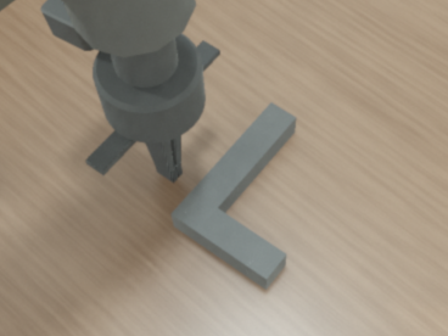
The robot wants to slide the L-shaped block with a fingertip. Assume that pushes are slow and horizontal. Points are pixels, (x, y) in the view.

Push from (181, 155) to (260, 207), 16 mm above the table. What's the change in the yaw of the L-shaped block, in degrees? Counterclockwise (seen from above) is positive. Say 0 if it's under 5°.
0
